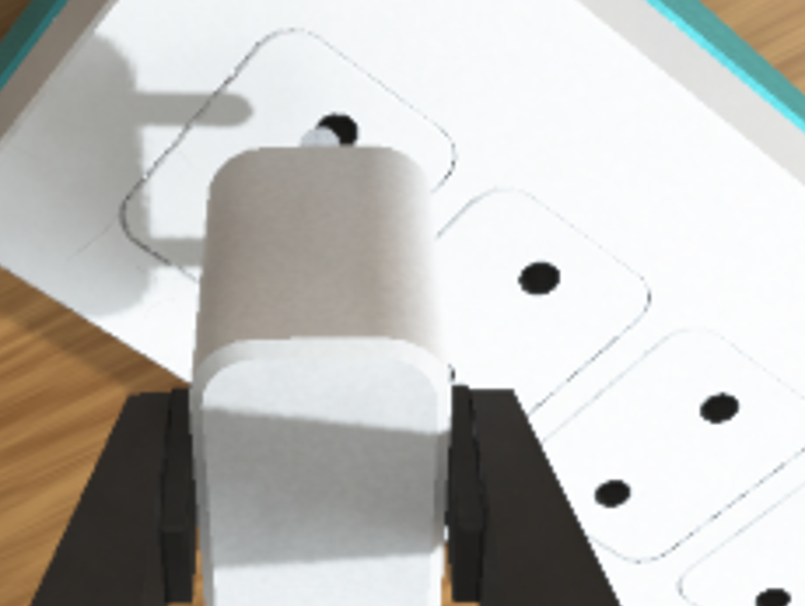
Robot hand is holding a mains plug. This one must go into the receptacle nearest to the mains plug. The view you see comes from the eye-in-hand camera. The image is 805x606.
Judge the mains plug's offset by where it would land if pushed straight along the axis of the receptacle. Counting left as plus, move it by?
4 mm

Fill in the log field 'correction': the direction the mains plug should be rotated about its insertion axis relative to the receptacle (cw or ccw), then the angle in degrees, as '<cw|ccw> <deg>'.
cw 40

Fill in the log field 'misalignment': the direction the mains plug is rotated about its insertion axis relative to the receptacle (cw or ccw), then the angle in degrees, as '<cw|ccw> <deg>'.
ccw 40
